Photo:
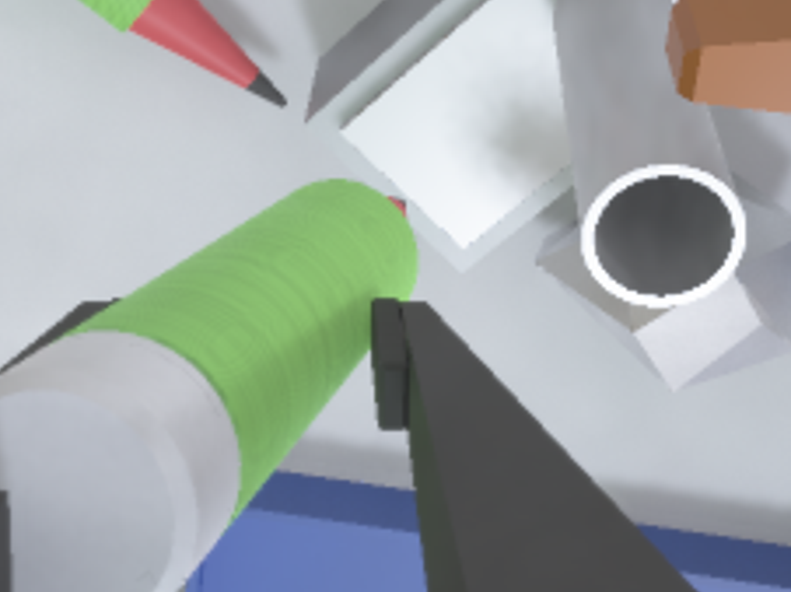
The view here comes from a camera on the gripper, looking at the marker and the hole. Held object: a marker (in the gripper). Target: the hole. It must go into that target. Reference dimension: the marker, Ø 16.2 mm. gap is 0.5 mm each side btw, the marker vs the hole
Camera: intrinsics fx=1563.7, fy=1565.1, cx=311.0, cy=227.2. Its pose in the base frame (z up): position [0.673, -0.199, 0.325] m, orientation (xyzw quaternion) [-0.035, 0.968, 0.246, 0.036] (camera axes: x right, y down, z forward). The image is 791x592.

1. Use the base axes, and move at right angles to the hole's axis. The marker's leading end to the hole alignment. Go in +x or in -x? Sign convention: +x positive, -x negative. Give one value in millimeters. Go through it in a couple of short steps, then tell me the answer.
Move right ≈ 31.6 mm, along [-0.98, -0.19, 0.00]
Move away from the camera ≈ 10.9 mm, along [-0.19, 0.98, 0.00]
x: 31.6 × -0.98 + 10.9 × -0.19 = -33.0 mm
So: -33.0
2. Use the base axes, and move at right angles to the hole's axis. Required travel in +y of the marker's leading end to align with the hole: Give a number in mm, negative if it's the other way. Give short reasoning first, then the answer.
Move right ≈ 31.6 mm, along [-0.98, -0.19, 0.00]
Move away from the camera ≈ 10.9 mm, along [-0.19, 0.98, 0.00]
y: 31.6 × -0.19 + 10.9 × 0.98 = 4.7 mm
So: 4.7
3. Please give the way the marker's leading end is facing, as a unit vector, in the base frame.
[-0.17, 0.29, -0.94]
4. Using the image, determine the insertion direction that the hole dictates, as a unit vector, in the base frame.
[0.00, 0.00, -1.00]
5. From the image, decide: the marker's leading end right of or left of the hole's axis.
Left
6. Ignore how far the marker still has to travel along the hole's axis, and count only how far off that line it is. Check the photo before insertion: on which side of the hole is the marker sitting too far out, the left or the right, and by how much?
The left, 31.6 mm
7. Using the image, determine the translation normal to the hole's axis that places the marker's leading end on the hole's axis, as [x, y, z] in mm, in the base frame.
[-33.0, 4.9, 0.0]
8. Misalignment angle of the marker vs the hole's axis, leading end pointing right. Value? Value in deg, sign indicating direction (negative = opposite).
7
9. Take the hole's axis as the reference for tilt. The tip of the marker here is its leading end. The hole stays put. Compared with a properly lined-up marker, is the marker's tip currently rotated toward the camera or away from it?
The tip is rotated 19° away from the camera.
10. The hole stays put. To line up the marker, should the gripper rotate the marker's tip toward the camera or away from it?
Rotate the tip 19° toward the camera.
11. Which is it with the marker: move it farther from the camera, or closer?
Move it farther from the camera, 10.9 mm.
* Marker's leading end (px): [399, 205]
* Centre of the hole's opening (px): [663, 237]
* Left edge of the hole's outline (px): [593, 242]
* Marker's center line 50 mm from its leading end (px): [296, 296]
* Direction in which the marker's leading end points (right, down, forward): [0.24, -0.18, 0.95]
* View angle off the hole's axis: 29°
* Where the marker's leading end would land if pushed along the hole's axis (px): [401, 180]
